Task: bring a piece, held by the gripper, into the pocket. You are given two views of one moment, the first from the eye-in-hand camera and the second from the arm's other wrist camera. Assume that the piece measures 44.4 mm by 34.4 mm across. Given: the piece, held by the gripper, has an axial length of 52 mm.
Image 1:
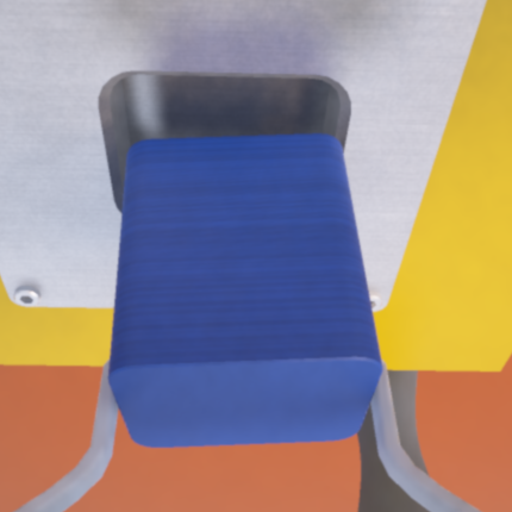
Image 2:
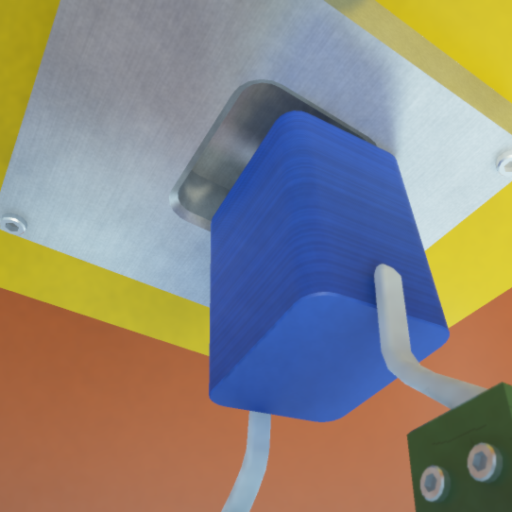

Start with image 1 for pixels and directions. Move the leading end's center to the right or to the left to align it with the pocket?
left
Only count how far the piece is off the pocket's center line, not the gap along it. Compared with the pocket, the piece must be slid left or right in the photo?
Left
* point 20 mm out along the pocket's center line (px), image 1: (223, 224)
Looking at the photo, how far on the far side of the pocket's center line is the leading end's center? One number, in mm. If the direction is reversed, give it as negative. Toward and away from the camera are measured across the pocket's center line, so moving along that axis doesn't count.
+8
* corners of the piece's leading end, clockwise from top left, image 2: (287, 102), (405, 159), (311, 264), (204, 228)
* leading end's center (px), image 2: (300, 195)
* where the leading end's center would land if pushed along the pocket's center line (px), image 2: (301, 189)
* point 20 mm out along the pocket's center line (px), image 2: (266, 238)
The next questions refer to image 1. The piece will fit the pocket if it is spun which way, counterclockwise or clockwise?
clockwise
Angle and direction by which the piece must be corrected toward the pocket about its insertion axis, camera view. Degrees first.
2.0° clockwise
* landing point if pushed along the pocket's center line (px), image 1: (235, 188)
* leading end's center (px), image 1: (235, 195)
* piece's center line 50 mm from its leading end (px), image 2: (323, 363)
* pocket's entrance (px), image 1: (224, 159)
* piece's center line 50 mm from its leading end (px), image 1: (245, 401)
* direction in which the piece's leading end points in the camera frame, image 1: [-0.04, -0.84, 0.55]
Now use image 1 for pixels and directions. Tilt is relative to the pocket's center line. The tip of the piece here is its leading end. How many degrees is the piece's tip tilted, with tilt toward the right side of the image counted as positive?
-2.3°
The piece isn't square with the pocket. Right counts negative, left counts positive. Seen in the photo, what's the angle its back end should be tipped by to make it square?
2.3°
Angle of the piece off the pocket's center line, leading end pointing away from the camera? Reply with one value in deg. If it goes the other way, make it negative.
-5.6
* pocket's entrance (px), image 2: (270, 182)
